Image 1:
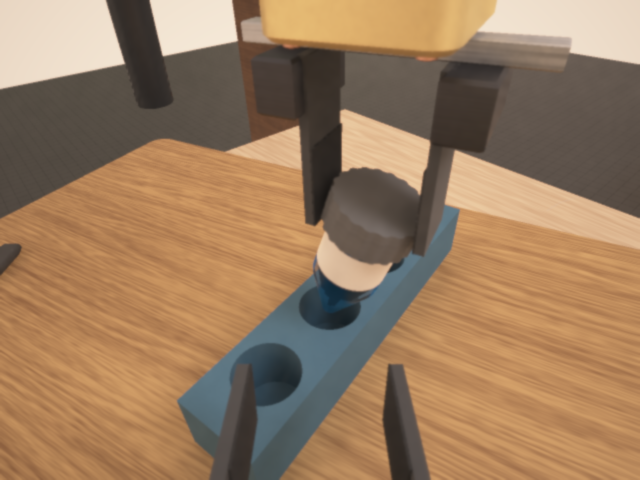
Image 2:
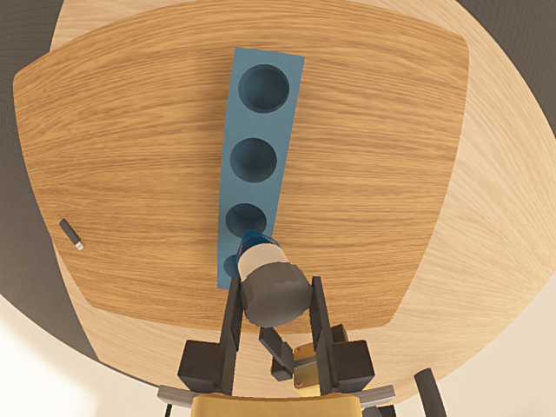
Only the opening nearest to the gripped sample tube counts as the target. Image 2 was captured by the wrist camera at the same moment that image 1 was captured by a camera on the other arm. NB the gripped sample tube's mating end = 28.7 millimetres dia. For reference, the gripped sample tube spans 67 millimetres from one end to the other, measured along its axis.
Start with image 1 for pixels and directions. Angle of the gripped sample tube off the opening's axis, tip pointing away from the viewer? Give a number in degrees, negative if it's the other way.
9
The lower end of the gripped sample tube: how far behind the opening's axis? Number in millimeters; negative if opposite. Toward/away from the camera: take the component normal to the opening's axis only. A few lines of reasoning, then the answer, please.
Image 1: tip at [329, 306], opening at [329, 305]
Image 2: tip at [249, 232], opening at [245, 221]
Let g be the gap along the axis, d the offset away from image 1's camera, and s the offset to the right in image 1
s ≈ 0.0 mm
In image 1 it looks -0.4 mm out along the axis: 0.68 g + 0.73 d = -0.4
In image 2 it looks 7.0 mm out along the axis: 0.54 g - 0.64 d - 0.55 s = 7.0
Solving: g = 5.9 mm, d = -6.0 mm
Final answer: -6.0
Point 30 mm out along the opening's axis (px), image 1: [328, 258]
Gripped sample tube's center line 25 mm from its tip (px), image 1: [345, 273]
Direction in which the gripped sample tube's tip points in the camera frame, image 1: [-0.25, 0.66, 0.71]
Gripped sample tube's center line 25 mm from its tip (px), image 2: [258, 254]
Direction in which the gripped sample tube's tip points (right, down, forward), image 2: [-0.32, -0.45, 0.83]
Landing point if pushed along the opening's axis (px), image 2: [250, 228]
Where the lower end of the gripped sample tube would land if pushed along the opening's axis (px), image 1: [329, 314]
